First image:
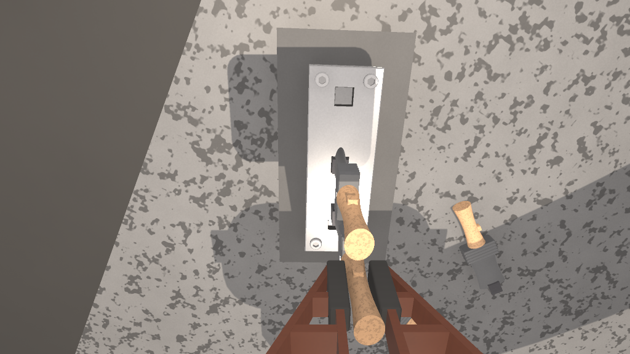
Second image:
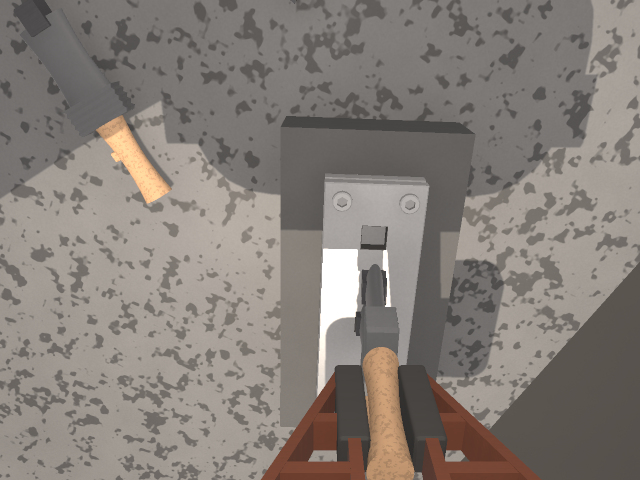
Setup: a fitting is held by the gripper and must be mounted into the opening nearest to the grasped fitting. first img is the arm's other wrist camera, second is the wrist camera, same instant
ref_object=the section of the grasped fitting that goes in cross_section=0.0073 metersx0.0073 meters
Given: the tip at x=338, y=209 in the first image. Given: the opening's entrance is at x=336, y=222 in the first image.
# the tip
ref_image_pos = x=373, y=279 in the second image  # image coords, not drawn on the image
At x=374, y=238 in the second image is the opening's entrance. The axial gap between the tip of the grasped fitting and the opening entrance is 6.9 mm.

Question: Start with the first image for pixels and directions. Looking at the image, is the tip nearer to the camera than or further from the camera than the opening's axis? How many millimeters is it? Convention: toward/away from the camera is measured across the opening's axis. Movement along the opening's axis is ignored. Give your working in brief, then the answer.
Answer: The first image: tip at x=338, y=209, opening at x=336, y=222
The second image: tip at x=373, y=279, opening at x=374, y=238
Let g be the gap along the axis, d the offset away from the first image's camera, and s the offset to the right in the first image
s ≈ 2.1 mm
In the first image it looks -5.9 mm out along the axis: 0.51 g + 0.86 d - 0.01 s = -5.9
In the second image it looks 12.6 mm out along the axis: 0.4 g - 0.91 d - 0.07 s = 12.6
Solving: g = 6.9 mm, d = -11.0 mm
Final answer: 11.0 mm nearer
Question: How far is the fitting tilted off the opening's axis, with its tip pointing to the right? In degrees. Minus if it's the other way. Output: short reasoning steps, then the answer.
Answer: Tip at x=338, y=209
50 mm back along its center line: x=356, y=280
If it were straight, that would be at x=350, y=282
The difference has a component of 6.0 px to the right
At about 3.09 px/mm, that's 6.0 / 3.09 = 1.9 mm
Its rear end leans asin(1.9 / 50) = 2° that way, so its tip points to the left
Final answer: -2
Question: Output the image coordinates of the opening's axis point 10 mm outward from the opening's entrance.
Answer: x=337, y=233
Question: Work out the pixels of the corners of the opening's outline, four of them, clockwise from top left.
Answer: x=328, y=215, x=344, y=216, x=343, y=229, x=327, y=229
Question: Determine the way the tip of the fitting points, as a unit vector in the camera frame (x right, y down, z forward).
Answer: [-0.06, -0.36, 0.93]
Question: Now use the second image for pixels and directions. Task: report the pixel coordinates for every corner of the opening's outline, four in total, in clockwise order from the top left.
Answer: x=362, y=226, x=387, y=227, x=385, y=249, x=360, y=248
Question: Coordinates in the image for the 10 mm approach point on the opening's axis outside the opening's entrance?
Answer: x=376, y=251
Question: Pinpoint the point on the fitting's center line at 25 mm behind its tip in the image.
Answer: x=377, y=326
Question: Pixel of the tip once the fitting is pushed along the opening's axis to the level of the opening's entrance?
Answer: x=371, y=269
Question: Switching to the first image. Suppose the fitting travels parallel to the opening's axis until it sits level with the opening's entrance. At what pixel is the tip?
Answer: x=337, y=202
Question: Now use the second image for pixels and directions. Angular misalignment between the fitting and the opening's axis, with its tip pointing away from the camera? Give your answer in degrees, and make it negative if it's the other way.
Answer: -1
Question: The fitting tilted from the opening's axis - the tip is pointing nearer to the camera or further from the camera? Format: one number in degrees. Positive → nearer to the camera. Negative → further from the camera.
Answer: 1
